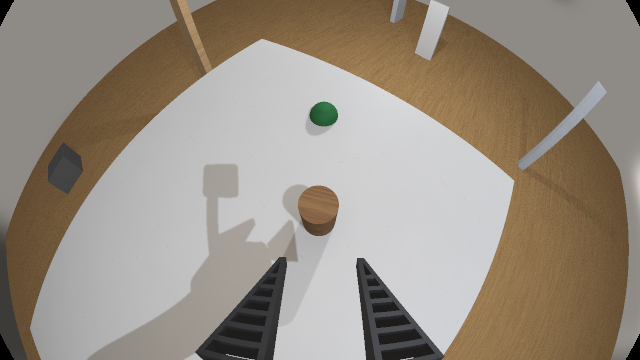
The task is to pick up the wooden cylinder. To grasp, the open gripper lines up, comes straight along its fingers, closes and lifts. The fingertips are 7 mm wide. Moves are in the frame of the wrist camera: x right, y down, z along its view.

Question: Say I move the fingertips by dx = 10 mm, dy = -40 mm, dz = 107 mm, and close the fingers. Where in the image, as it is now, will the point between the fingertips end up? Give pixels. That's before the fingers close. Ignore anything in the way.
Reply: (329, 188)

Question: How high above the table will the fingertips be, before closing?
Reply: 57 mm

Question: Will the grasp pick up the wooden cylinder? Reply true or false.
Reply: false

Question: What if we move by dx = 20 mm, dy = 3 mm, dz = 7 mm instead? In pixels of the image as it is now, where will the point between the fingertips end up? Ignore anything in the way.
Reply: (353, 262)

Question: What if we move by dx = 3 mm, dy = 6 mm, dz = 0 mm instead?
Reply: (327, 271)

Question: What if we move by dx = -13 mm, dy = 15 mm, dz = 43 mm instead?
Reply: (305, 260)

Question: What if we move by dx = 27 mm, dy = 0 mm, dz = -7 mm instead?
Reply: (368, 265)
